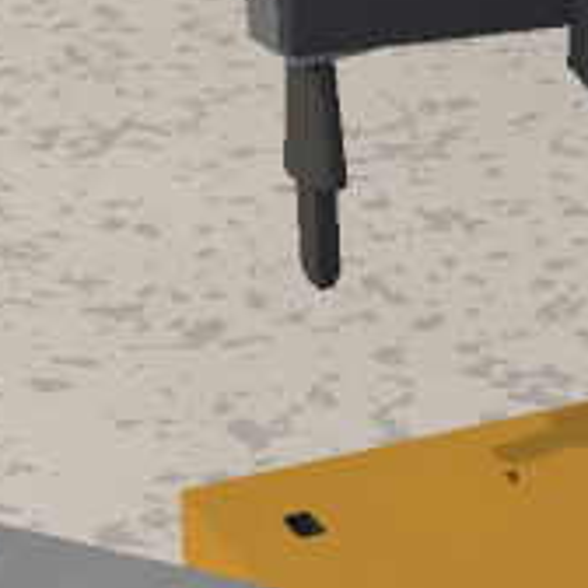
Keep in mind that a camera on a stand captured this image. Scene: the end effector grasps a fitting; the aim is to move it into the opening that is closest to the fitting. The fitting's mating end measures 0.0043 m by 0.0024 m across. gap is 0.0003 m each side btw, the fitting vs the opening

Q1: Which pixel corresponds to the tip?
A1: [321, 284]

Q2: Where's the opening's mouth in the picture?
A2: [303, 524]

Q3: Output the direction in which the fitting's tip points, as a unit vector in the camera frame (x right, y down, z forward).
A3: [0.04, 0.93, 0.35]

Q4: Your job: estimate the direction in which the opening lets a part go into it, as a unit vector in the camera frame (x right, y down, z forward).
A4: [0.02, 0.92, 0.39]

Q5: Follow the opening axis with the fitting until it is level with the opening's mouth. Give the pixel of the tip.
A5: [328, 510]

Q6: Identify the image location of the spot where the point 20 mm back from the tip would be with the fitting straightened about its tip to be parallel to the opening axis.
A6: [315, 87]

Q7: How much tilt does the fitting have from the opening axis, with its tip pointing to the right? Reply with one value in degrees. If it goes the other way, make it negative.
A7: 1

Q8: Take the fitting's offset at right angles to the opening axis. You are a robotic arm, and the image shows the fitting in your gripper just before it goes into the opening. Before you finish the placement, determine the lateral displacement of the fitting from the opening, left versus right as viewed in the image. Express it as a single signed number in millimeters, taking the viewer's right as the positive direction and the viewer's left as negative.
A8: +2.5 mm

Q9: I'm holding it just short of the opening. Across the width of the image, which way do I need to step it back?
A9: To the left.

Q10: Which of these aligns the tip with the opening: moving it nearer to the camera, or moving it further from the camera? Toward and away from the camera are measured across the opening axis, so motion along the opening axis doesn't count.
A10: Nearer

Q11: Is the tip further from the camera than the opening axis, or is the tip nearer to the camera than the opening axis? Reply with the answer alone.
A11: Further

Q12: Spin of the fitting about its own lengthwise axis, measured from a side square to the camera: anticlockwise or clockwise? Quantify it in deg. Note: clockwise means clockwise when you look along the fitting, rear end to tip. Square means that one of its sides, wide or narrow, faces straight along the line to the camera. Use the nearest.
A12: Hard to tell from this view: probably between 6° anticlockwise and 42° anticlockwise. A closer look or another angle would help.

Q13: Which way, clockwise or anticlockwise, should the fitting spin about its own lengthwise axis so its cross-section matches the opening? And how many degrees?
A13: Can't tell exactly from this view: somewhere between 9° clockwise and 28° anticlockwise. I'd look again from closer, or from another side.

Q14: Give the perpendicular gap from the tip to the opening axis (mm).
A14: 3.8 mm
